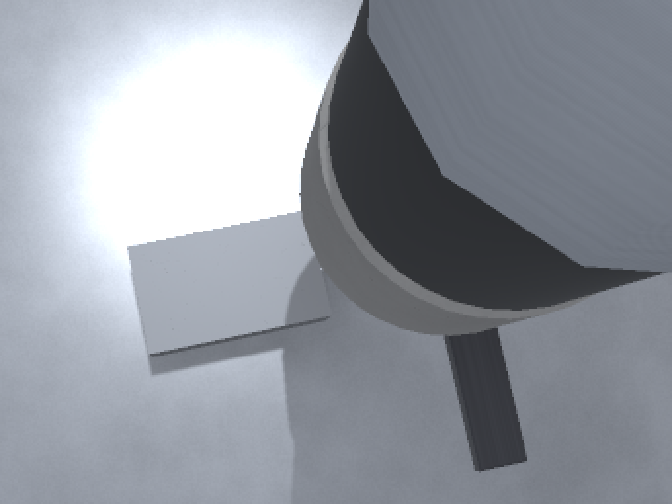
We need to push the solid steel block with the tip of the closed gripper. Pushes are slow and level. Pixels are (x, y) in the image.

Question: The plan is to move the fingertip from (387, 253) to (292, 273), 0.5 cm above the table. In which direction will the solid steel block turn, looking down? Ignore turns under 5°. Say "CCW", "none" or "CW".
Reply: none
